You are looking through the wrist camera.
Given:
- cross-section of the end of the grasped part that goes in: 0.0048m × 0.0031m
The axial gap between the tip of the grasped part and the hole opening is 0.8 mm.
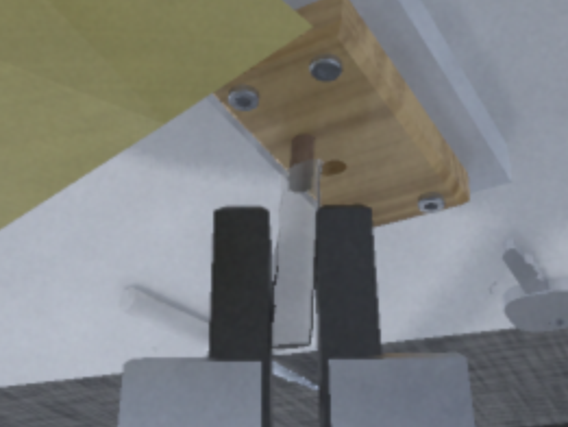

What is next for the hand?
Swing the grasped part's tail end 18° nearer to the camera, pivoting on its tip. Twist it 33° clockwise, as seen from its tail end. Shift the grasped part 0.0049 m to the right and 0.0088 m further from the camera. Then guide it straight in.
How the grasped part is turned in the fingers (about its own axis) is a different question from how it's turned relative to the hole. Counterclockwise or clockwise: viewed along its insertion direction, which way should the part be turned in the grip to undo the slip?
It should be turned counterclockwise in the grip.
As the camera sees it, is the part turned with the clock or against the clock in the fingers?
with
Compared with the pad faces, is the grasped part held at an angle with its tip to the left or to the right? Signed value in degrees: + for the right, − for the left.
5
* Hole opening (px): [331, 168]
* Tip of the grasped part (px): [303, 138]
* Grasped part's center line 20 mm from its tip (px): [295, 259]
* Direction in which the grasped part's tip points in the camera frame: [0.06, -0.95, 0.32]
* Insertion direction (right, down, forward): [0.05, -0.80, 0.59]
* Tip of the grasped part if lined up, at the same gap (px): [331, 172]
